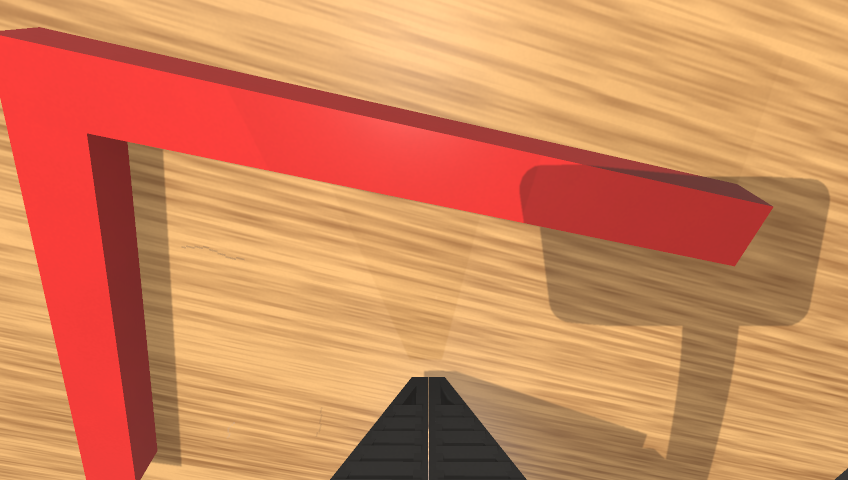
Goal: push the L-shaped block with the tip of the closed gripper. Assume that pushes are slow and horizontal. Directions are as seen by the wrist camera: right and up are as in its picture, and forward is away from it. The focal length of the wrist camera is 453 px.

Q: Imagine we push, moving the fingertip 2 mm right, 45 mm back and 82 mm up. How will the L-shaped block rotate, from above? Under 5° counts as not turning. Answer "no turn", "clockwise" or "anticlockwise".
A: anticlockwise

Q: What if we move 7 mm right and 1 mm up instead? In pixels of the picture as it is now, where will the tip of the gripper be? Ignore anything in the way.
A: [452, 387]
